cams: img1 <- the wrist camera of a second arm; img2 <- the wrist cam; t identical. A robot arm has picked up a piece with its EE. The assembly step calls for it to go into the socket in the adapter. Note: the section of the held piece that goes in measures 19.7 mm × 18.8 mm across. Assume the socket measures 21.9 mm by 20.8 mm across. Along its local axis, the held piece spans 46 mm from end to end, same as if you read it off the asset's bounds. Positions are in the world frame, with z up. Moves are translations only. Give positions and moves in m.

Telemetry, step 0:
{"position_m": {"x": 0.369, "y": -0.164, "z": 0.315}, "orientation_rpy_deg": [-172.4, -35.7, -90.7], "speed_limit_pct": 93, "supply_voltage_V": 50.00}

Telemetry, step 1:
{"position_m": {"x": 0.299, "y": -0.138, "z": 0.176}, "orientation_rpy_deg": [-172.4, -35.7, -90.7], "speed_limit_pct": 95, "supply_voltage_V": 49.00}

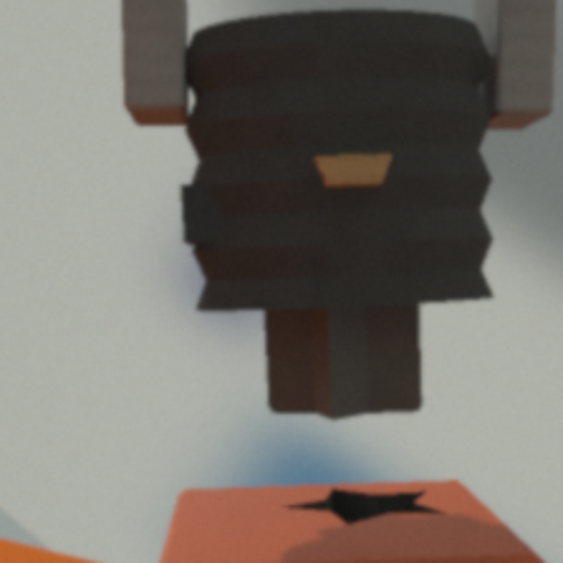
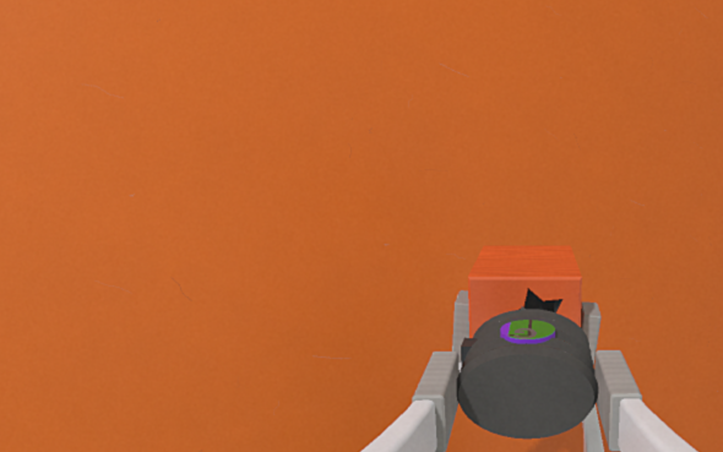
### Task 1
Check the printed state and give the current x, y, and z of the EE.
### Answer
{"x": 0.299, "y": -0.138, "z": 0.176}

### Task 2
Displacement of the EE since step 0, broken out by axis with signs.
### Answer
{"x": -0.070, "y": 0.026, "z": -0.139}
